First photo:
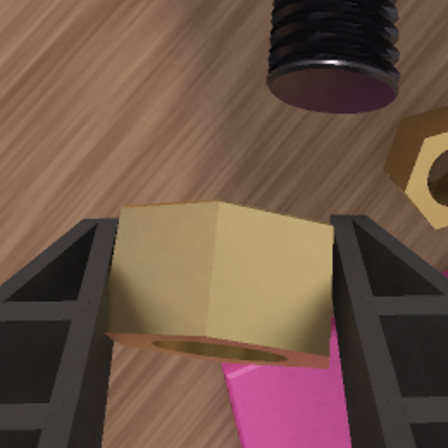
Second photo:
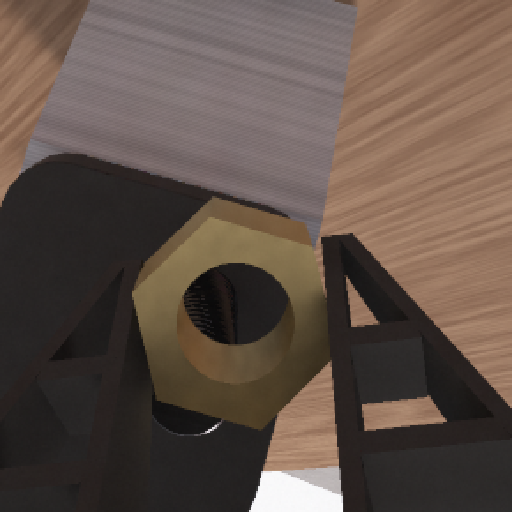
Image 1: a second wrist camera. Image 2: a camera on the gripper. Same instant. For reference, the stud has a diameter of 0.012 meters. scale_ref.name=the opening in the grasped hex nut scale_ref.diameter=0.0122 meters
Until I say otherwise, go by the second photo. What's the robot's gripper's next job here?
Shift the grasped hex nut 4.5 mm left and 15.3 mm away from the camera. Then push it straight on.
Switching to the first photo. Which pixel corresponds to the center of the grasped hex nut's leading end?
(231, 227)
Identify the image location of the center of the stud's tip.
(332, 92)
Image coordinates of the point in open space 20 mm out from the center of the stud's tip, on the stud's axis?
(323, 358)
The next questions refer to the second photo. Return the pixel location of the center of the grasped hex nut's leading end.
(235, 290)
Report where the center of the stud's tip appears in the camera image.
(189, 390)
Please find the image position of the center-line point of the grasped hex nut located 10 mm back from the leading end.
(235, 322)
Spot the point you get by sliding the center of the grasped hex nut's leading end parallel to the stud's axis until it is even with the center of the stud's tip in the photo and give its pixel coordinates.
(236, 267)
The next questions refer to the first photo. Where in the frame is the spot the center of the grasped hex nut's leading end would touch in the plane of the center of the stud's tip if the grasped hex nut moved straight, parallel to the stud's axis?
(240, 132)
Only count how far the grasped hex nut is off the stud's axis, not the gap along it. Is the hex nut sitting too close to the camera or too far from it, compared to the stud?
Too far
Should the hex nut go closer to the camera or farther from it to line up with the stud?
Closer
